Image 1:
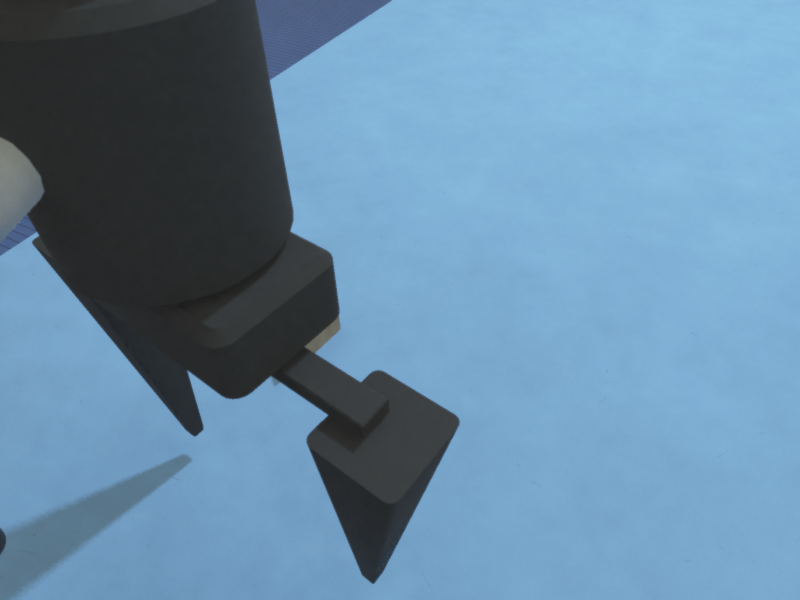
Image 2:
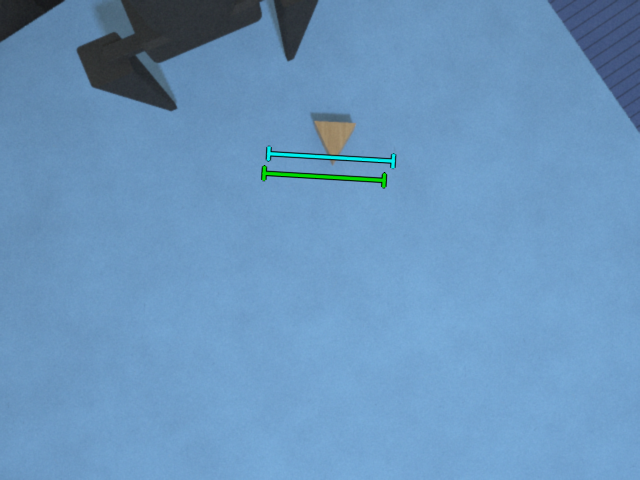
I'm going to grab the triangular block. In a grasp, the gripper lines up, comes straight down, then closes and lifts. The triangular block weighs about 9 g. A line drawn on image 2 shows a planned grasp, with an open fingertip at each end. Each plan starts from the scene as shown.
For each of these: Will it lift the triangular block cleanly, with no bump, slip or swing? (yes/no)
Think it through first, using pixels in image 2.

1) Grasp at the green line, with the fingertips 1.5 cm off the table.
Open fingertips: (264, 173) and (384, 180)
Way in: clear.
Between the pads: nothing. They close 1.0 cm to the side of it.
Answer: no

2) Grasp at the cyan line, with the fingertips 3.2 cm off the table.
Open fingertips: (268, 153) and (393, 161)
Way in: clear.
Between the pads: nothing. They close 0.9 cm short of it.
Answer: no
